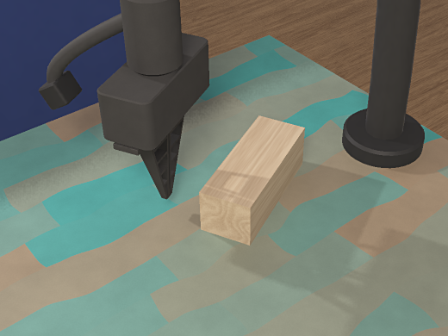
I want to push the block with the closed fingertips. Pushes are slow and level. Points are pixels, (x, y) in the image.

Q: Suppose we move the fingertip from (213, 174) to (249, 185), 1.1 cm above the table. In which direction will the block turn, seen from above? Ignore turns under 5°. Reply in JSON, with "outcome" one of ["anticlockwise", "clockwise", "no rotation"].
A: {"outcome": "no rotation"}
